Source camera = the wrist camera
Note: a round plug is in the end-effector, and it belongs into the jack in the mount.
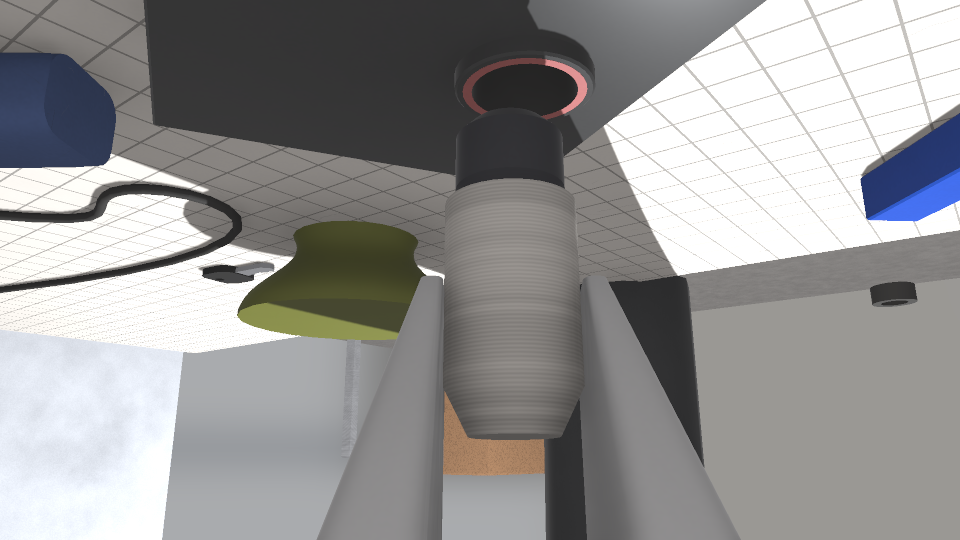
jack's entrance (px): (524, 92)
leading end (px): (508, 127)
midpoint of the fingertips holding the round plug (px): (511, 296)
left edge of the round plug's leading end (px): (472, 128)
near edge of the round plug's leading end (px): (508, 107)
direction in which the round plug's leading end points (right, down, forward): [0.00, -0.95, 0.30]
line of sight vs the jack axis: 60°
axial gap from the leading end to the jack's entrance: 7 mm
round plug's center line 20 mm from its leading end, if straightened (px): (510, 244)
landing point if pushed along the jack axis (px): (508, 89)
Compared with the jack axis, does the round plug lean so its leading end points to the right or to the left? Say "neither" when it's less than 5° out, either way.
neither
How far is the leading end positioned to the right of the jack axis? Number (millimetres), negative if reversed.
-3
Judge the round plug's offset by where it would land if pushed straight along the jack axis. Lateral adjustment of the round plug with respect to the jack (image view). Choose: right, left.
Right
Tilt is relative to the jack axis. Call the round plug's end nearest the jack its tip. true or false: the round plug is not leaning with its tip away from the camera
false
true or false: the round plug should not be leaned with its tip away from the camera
true
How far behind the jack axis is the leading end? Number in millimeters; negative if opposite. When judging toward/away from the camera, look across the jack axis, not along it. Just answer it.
-1
